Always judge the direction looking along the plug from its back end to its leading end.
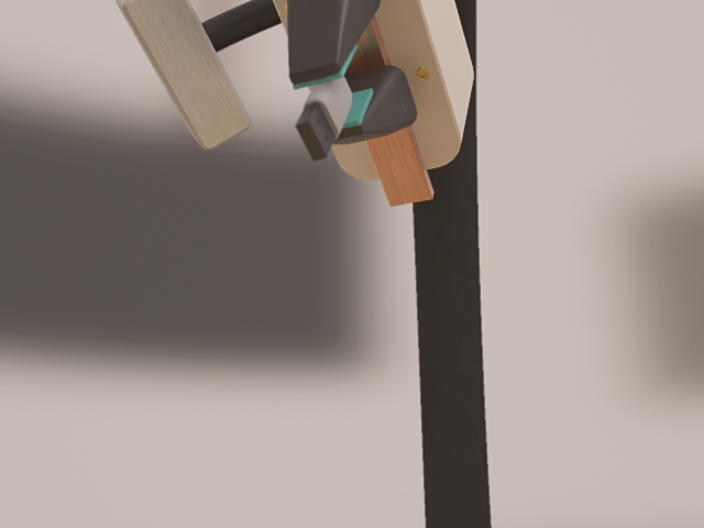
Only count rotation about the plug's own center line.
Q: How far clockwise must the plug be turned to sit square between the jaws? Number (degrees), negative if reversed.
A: -5
